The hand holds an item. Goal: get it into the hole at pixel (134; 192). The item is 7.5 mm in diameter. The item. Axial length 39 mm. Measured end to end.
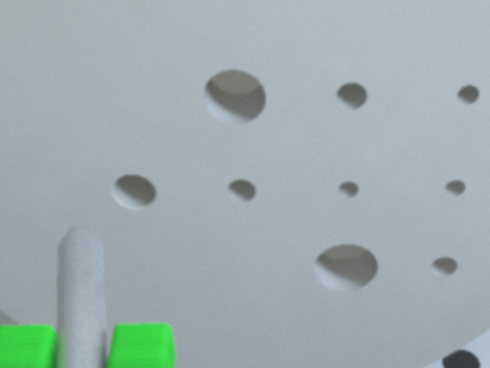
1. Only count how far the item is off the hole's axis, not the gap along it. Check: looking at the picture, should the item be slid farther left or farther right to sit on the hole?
Farther right
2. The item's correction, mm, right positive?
7.9 mm
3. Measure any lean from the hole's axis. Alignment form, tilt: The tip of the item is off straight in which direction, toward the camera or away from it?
The tip is off straight by 4° away from the camera.
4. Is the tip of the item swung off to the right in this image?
No.
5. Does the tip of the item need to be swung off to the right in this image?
Yes.
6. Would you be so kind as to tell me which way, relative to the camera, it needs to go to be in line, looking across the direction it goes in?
Away from the camera
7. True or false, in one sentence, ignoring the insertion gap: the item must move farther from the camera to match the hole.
True, it must move farther from the camera.
